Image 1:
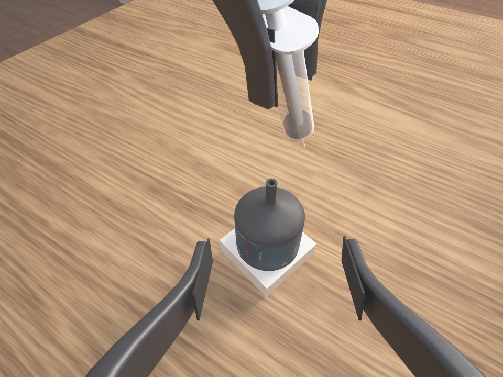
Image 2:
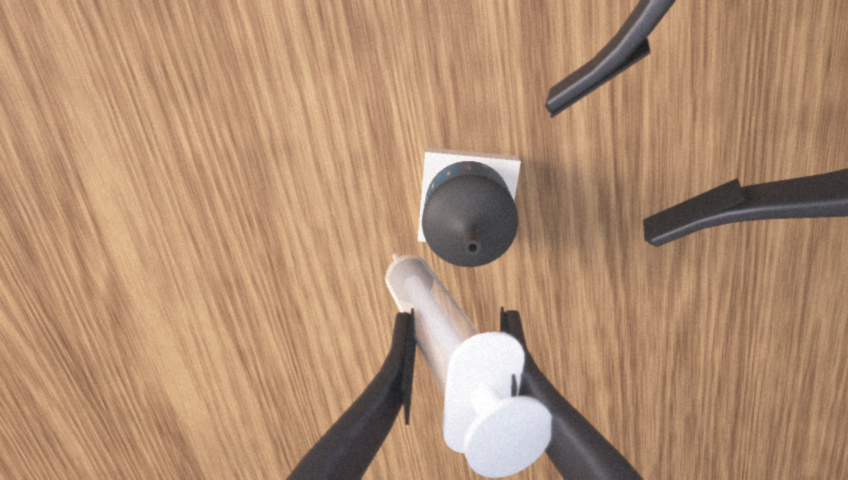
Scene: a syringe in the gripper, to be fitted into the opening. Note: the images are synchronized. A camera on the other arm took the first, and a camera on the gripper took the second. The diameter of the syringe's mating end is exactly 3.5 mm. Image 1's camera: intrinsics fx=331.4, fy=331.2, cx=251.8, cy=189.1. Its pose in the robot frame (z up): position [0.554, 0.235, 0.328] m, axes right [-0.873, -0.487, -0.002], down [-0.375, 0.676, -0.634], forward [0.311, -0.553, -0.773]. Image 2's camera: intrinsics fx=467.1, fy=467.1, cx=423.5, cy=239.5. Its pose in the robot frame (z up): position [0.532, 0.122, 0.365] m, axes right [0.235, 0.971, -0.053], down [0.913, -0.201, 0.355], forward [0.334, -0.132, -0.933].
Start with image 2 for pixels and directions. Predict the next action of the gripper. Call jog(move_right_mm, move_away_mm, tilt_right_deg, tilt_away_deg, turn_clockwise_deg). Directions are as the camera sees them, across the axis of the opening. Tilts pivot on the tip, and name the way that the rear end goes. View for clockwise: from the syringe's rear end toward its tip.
jog(32.9, -4.7, -20, 1, 0)
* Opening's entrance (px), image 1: [271, 182]
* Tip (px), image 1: [302, 146]
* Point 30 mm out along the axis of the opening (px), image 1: [274, 146]
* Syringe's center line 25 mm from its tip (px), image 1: [297, 124]
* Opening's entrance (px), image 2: [472, 247]
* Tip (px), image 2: [395, 256]
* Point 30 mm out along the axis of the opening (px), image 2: [476, 277]
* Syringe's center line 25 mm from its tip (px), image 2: [411, 281]
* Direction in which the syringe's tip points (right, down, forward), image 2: [-0.29, -0.35, 0.89]
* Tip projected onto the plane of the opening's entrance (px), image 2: [397, 251]
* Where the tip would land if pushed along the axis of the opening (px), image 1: [301, 152]

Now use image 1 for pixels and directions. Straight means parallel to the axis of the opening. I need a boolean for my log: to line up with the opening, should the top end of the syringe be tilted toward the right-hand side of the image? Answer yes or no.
yes

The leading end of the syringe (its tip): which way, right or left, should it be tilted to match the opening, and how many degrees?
Left, 12°
